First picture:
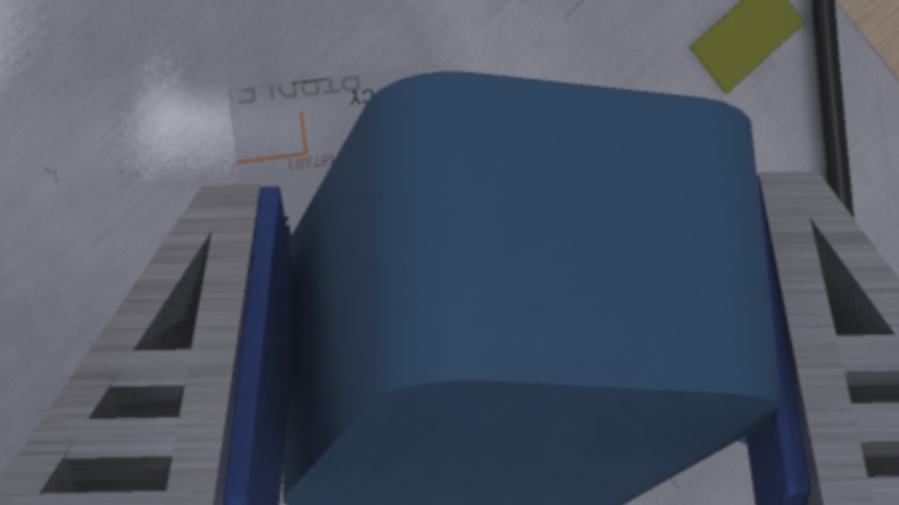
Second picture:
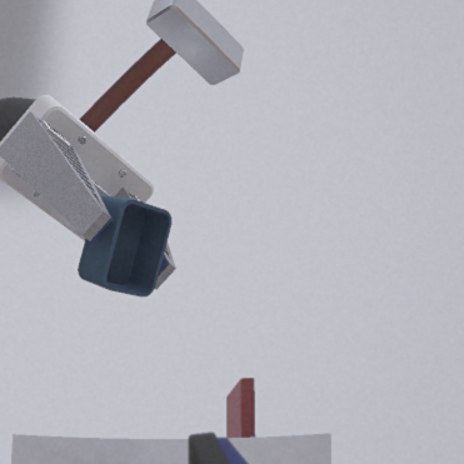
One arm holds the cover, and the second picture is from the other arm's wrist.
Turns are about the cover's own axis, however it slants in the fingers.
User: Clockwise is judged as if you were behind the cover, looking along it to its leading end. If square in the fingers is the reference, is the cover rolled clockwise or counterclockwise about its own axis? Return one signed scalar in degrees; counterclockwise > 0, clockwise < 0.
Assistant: -19
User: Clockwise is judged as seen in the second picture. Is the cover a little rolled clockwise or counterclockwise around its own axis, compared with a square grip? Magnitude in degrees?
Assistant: 19 degrees counterclockwise
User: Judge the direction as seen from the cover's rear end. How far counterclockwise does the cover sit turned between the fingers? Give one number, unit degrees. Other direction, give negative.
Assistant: -19
